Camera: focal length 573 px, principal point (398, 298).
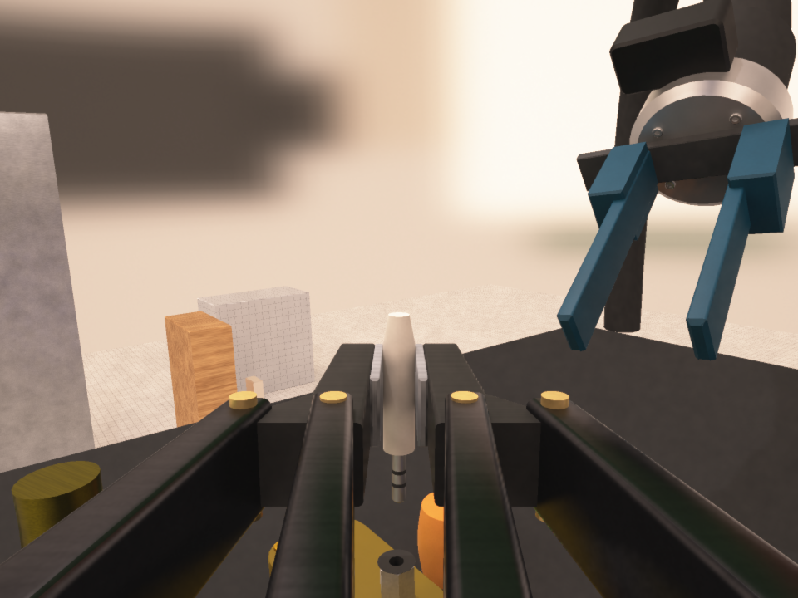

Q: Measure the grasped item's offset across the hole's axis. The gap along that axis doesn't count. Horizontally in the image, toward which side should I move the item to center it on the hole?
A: The left.
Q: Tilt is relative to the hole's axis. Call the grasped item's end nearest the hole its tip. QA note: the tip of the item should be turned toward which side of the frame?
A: Right
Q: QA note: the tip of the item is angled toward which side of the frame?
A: Left
